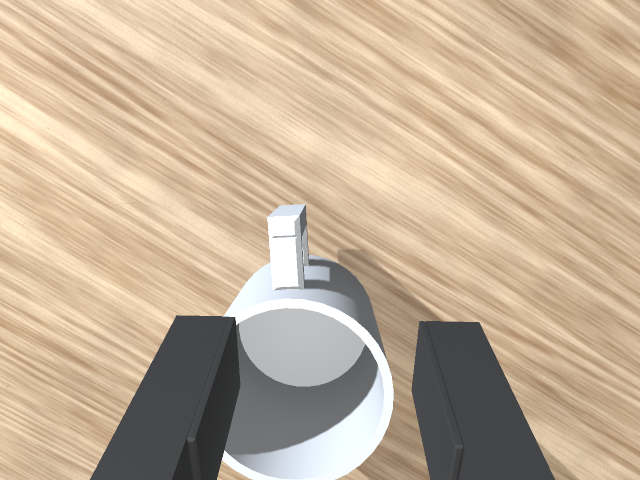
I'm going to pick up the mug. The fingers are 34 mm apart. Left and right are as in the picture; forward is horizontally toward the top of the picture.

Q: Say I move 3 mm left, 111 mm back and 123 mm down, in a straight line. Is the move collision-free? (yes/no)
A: no

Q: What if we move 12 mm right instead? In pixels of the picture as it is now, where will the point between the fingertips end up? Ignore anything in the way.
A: (387, 353)

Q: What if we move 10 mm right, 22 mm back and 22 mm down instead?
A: (368, 403)
